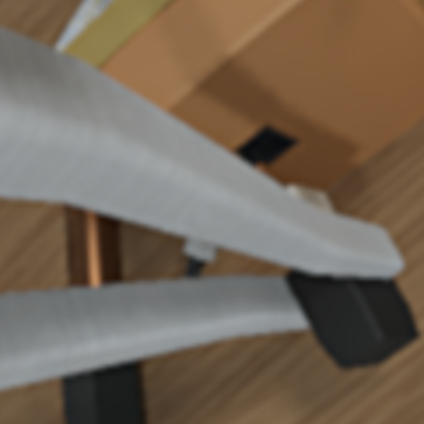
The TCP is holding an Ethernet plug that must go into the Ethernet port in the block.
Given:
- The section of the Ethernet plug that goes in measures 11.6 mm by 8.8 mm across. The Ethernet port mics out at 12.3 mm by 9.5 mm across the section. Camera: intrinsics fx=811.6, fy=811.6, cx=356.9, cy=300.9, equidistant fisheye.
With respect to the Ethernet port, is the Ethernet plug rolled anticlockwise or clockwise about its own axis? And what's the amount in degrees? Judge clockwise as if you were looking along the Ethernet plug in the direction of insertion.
Hard to tell from this view: somewhere between 3 deg clockwise and 26 deg anticlockwise. A closer look or another angle would help.

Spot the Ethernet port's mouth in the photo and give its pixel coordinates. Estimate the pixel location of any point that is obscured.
x=266, y=146

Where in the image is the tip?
x=295, y=198

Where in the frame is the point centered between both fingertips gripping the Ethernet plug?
x=350, y=277

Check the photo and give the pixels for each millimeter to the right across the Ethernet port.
4.9

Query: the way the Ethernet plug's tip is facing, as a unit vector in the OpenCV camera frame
[-0.47, -0.84, 0.28]

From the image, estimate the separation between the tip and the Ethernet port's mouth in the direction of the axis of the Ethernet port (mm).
13.3

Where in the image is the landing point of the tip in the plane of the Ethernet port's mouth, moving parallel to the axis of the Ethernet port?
x=266, y=146

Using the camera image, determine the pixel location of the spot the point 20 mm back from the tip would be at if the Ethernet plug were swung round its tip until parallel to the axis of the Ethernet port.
x=341, y=281

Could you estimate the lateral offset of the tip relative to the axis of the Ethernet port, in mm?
0.0
